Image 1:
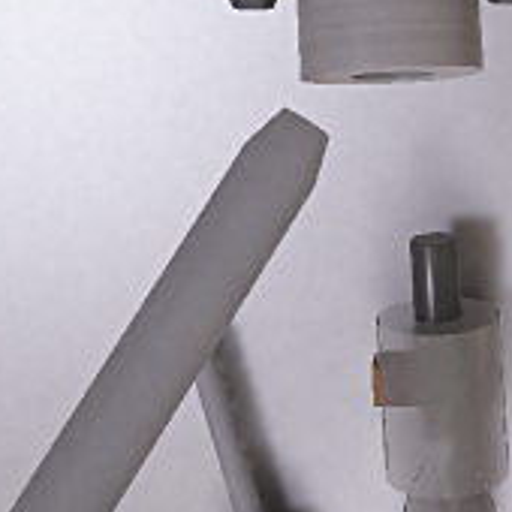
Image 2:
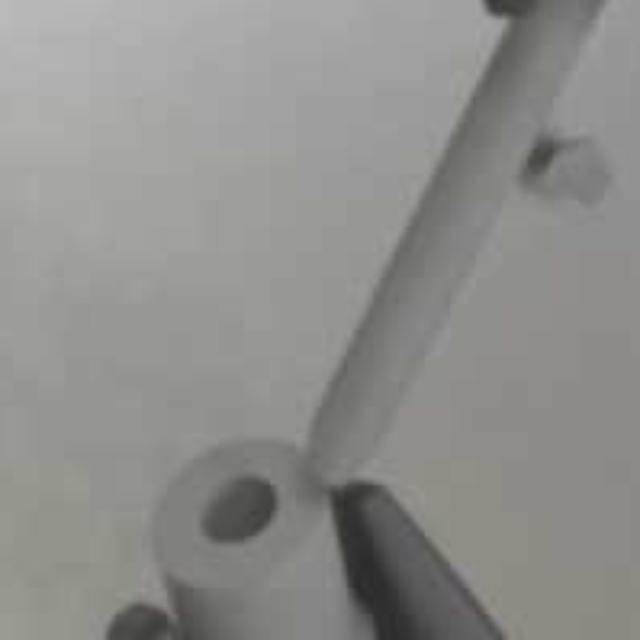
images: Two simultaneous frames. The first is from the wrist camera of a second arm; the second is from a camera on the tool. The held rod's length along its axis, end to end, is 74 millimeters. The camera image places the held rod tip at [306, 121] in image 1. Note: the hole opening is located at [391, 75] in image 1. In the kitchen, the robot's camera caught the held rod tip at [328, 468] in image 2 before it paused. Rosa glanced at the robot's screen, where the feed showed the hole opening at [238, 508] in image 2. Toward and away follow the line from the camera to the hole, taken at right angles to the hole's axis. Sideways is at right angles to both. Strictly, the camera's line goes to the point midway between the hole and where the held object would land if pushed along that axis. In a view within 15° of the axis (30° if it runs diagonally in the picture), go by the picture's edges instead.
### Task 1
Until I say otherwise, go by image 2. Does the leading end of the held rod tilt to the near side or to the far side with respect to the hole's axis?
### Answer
near side
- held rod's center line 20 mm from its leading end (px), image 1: [157, 359]
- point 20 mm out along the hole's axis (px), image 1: [405, 338]
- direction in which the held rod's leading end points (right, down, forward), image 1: [0.52, -0.82, 0.23]
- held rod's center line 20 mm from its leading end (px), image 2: [429, 266]
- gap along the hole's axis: 3.6 mm
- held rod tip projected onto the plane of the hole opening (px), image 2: [334, 496]
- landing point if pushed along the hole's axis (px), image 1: [304, 74]
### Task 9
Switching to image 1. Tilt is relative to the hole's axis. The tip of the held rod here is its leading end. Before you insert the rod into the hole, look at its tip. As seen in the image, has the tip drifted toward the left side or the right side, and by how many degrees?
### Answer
The right side, 34 degrees
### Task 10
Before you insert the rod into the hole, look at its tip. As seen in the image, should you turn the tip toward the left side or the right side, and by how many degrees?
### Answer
The left side, 34 degrees
